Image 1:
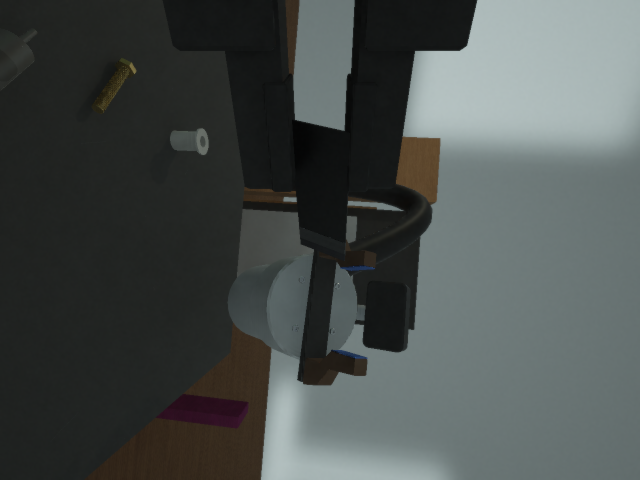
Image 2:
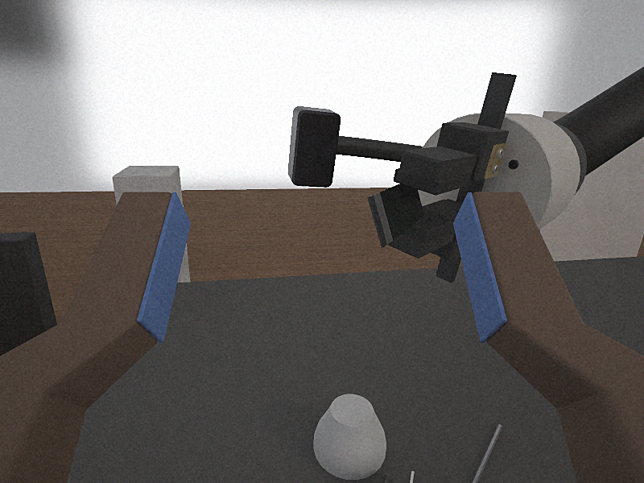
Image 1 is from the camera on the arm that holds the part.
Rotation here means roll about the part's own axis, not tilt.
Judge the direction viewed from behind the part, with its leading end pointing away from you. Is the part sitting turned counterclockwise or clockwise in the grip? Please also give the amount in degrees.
29 deg clockwise

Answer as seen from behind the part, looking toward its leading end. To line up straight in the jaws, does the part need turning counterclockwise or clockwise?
Counterclockwise

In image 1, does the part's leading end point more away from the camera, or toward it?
Away

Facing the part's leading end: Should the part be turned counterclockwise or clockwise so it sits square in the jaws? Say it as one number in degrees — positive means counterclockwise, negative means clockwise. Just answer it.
-29
